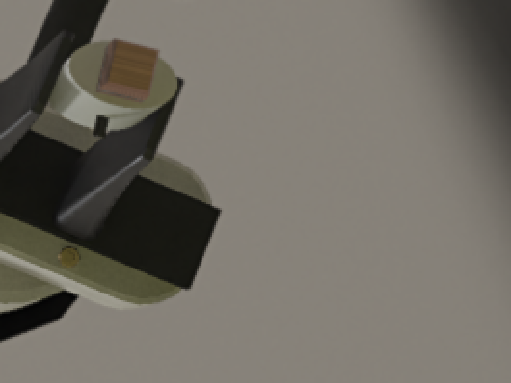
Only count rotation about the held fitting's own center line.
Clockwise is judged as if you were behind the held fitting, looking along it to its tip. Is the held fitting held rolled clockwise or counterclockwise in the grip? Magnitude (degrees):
9° clockwise
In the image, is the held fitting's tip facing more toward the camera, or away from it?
toward
